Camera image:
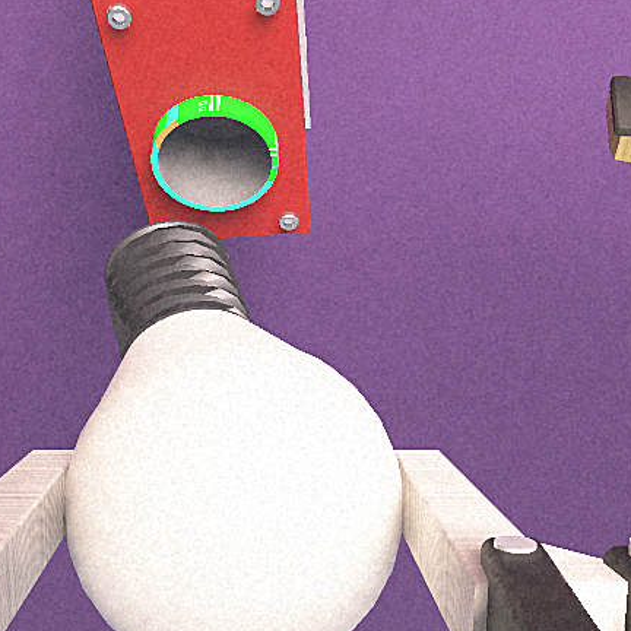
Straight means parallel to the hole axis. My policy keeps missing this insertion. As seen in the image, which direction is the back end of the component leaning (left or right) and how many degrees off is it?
Right, 14 degrees
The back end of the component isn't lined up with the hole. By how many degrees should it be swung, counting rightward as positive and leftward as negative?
-14°
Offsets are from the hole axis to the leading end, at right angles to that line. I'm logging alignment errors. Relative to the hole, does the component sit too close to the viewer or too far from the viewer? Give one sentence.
It sits too close to the viewer.
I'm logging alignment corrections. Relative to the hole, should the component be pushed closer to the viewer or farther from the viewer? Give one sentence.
It should be pushed farther from the viewer.
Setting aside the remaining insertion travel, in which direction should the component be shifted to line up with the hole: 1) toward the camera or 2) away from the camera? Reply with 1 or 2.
2
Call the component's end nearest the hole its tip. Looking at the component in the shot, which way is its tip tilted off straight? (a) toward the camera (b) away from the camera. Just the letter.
b
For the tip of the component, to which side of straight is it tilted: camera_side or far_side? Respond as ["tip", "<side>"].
["tip", "far_side"]
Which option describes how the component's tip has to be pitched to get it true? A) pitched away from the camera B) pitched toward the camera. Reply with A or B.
B
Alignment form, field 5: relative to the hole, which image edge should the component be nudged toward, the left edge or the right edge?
Right edge
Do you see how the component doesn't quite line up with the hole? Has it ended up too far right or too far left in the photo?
It's ended up too far left.
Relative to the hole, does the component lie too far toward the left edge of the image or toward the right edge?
It lies too far toward the left edge.
